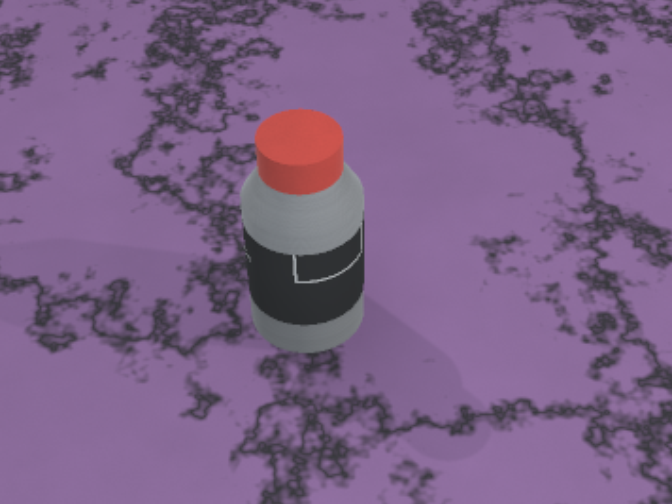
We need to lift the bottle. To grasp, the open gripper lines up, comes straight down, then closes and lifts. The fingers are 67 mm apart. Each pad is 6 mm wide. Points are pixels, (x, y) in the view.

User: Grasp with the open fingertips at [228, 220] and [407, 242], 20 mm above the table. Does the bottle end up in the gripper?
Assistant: No.
